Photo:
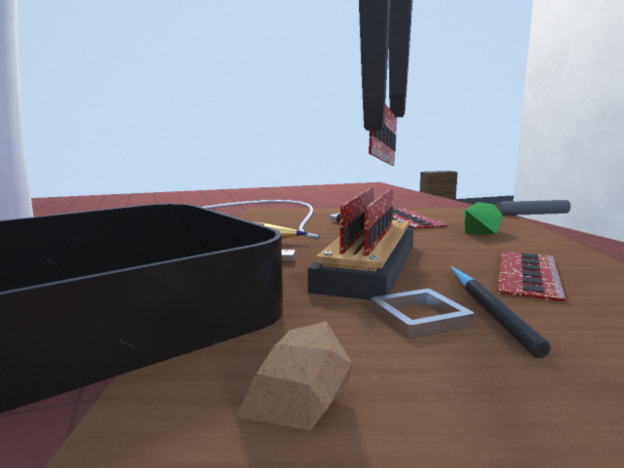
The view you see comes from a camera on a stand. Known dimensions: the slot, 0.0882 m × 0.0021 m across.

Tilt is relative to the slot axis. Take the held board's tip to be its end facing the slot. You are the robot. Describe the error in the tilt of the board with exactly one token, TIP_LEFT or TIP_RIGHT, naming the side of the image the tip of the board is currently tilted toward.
TIP_LEFT
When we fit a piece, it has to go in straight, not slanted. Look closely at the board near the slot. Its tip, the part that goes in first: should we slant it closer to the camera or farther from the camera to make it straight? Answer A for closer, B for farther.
B
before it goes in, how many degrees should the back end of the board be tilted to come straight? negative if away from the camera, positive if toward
+9°
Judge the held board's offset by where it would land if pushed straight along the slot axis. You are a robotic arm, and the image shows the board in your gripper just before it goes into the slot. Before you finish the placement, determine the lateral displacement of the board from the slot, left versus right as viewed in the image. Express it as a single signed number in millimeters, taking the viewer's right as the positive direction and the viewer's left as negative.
+7.3 mm
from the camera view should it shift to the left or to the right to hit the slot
to the left
